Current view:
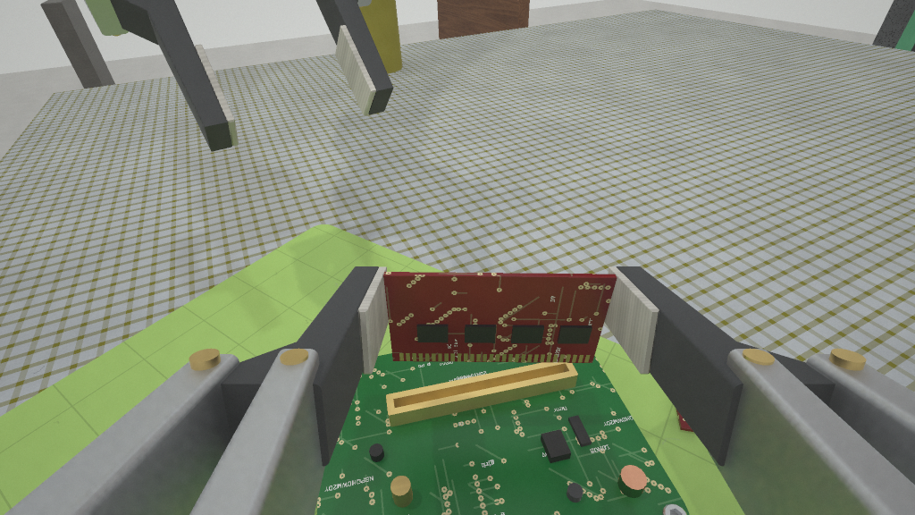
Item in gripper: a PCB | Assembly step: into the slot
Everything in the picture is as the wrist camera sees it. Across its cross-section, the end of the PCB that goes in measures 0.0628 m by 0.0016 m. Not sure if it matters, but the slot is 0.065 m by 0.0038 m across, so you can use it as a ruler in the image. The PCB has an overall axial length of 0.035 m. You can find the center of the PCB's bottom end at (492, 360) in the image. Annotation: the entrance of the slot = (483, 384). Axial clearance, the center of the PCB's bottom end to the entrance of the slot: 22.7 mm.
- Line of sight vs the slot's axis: 37°
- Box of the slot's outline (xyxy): [393, 363, 569, 408]
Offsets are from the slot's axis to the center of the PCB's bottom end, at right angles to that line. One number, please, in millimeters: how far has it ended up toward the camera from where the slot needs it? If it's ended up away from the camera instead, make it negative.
+8 mm
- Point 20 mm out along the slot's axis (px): (483, 347)
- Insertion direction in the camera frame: [0.03, 0.80, 0.60]
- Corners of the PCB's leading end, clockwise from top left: (397, 357), (587, 359), (588, 363), (396, 361)
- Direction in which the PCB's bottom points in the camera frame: [-0.01, 0.80, 0.59]
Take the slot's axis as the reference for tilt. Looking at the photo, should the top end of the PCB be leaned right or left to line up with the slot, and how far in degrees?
Left, 2°
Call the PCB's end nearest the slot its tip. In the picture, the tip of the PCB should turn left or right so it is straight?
right
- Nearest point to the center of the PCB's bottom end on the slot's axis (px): (483, 341)
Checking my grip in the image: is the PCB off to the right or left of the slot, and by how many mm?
Right, 3 mm
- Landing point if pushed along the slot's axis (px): (491, 403)
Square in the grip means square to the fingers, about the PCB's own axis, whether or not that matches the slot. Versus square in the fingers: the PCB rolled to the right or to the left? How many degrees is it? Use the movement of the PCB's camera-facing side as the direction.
0°
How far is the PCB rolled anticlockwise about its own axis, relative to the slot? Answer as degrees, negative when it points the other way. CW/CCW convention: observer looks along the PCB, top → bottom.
-13
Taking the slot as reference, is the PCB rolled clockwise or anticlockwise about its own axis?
Clockwise
